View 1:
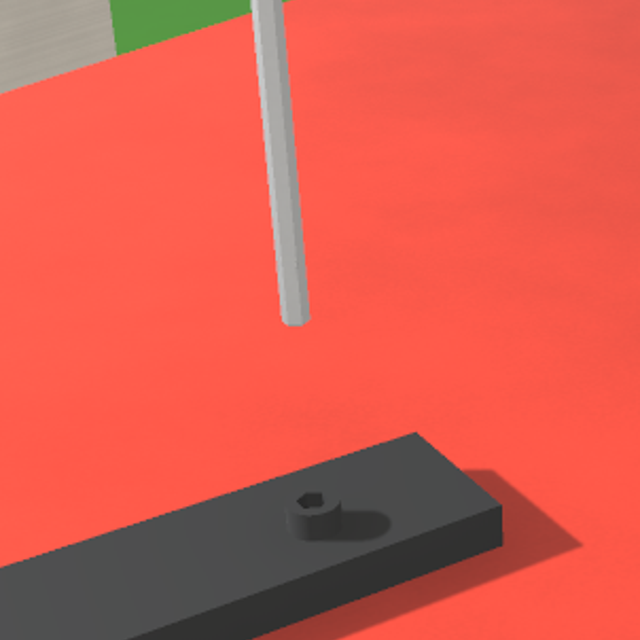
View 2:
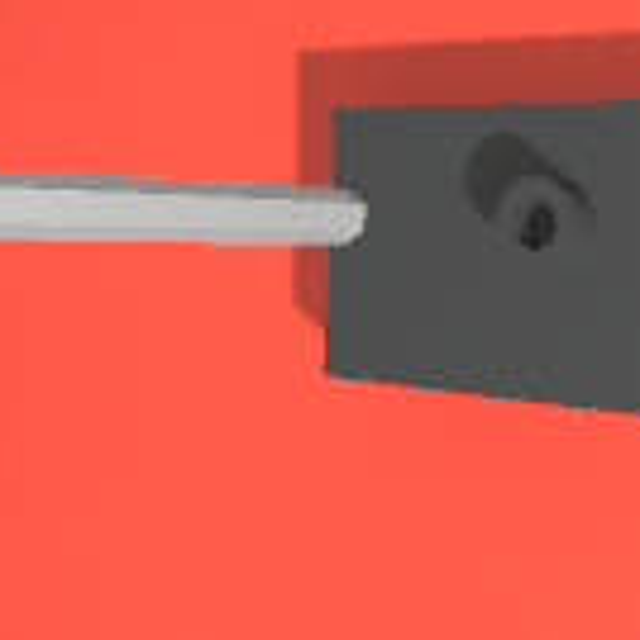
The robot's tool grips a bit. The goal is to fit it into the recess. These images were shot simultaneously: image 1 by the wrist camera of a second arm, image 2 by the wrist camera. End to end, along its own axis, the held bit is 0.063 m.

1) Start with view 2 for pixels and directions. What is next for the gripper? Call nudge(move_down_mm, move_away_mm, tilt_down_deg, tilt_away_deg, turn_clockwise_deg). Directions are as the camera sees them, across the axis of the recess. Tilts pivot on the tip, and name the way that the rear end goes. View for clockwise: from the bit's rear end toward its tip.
nudge(0.1, 0.0, 0, 0, 0)
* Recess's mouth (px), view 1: (312, 500)
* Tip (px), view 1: (296, 321)
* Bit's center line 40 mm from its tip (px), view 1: (268, 22)
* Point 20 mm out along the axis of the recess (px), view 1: (300, 372)
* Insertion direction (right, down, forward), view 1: [0.01, 0.89, 0.46]
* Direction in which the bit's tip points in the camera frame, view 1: [0.01, 0.89, 0.46]
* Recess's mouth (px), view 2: (534, 224)
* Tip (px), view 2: (346, 217)
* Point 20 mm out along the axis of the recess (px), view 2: (405, 220)
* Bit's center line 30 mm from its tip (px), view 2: (24, 205)
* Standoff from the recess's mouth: 27.5 mm
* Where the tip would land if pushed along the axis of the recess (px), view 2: (535, 223)
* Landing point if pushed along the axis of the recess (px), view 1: (312, 500)
